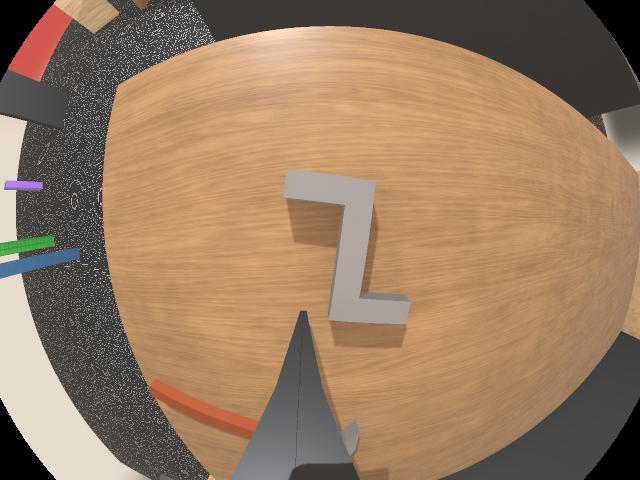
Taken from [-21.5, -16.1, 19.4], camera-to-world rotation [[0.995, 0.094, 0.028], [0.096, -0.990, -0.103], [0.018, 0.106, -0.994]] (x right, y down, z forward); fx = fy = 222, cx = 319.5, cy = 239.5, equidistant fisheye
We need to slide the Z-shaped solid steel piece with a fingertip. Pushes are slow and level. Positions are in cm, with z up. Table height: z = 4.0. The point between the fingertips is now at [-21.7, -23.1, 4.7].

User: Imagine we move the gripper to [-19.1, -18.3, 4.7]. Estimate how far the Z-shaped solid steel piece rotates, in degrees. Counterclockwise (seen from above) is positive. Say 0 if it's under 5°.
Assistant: 10
